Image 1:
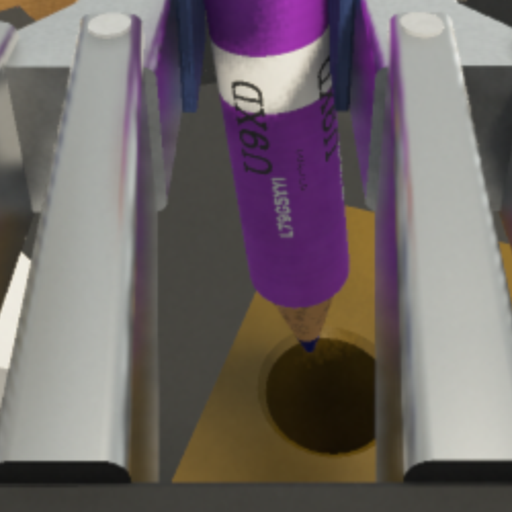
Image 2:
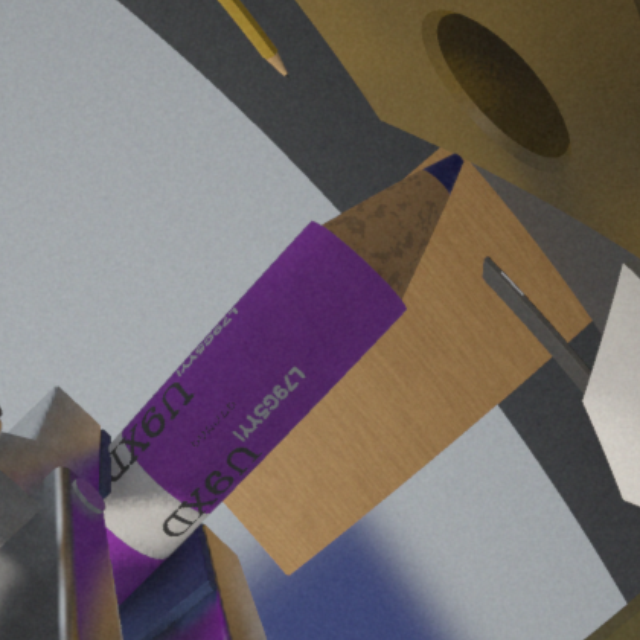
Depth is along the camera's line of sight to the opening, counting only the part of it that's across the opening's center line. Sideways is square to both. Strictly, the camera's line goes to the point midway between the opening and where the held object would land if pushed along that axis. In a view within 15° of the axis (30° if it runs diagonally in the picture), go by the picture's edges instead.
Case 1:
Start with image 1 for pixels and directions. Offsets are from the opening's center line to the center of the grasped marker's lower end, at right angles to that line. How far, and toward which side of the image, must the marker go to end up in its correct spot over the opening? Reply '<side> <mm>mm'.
right 4.1mm

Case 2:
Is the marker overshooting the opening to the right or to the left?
left

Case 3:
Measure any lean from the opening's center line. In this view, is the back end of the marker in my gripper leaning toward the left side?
Yes
